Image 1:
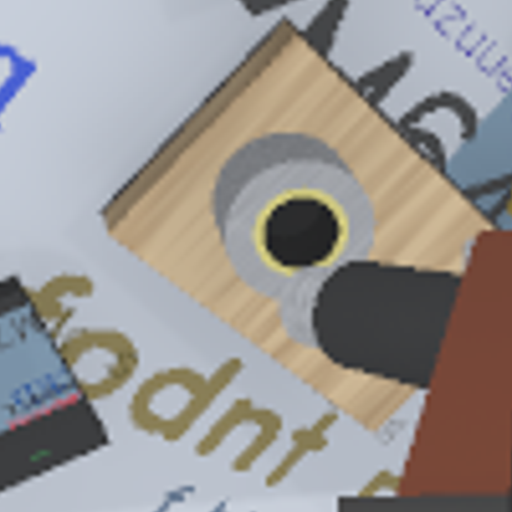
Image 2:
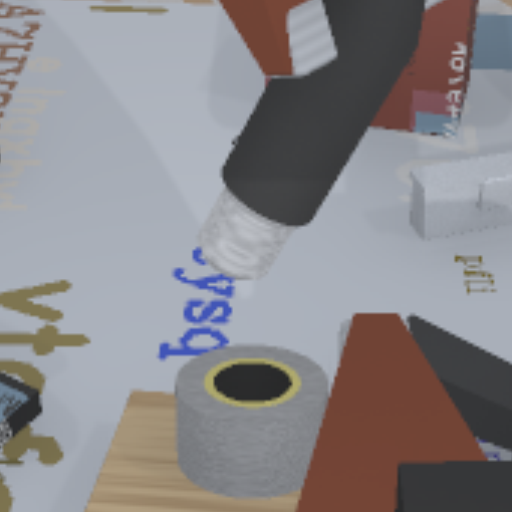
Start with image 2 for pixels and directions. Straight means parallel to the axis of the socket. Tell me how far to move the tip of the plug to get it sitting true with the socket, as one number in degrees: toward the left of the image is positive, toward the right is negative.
-26°

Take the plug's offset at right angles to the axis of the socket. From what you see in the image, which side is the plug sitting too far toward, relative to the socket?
The left

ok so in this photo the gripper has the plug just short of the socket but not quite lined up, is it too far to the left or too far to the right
too far to the left

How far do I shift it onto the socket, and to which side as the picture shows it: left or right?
4.1 mm to the right

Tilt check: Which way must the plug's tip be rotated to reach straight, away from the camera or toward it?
The tip must be rotated 7° toward the camera.
